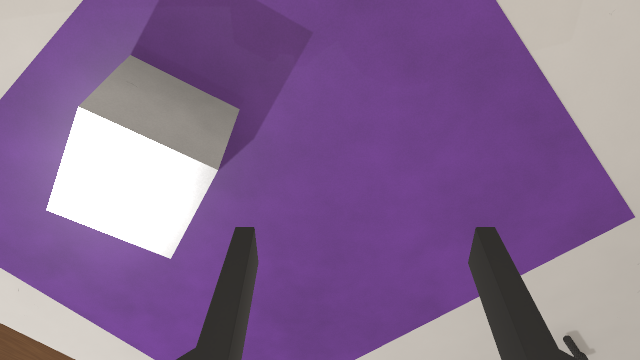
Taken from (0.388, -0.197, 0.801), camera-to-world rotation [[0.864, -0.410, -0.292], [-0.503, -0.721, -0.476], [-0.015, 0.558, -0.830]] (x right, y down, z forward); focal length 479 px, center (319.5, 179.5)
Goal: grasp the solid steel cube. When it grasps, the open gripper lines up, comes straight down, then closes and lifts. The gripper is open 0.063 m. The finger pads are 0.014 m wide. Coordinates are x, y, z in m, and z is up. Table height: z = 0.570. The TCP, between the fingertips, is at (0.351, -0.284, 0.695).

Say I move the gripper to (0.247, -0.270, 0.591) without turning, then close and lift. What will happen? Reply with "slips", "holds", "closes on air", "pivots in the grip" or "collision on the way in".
collision on the way in

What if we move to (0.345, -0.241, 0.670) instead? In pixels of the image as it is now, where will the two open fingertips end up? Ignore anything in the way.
(168, 100) and (381, 99)
